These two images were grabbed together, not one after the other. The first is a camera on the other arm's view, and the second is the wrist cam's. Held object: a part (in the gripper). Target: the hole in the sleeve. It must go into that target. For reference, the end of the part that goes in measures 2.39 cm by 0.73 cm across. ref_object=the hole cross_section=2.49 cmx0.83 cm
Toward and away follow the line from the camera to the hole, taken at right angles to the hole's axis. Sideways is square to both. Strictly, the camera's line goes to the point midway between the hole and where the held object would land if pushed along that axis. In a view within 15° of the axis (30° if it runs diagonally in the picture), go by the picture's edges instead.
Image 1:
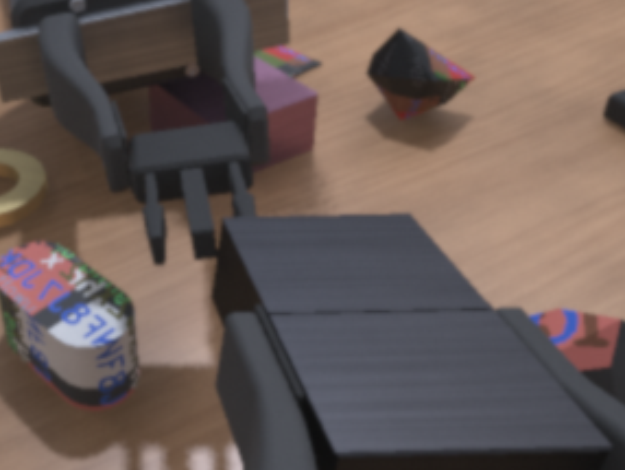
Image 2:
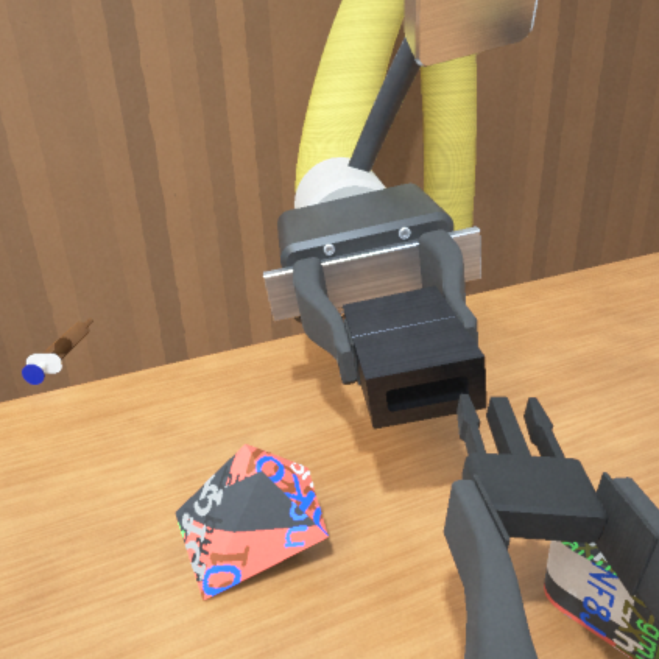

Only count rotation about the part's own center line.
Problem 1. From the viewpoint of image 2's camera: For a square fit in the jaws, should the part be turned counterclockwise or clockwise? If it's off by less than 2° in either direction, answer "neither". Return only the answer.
neither
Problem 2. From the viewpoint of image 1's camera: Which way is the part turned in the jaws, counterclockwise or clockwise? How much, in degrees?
0°
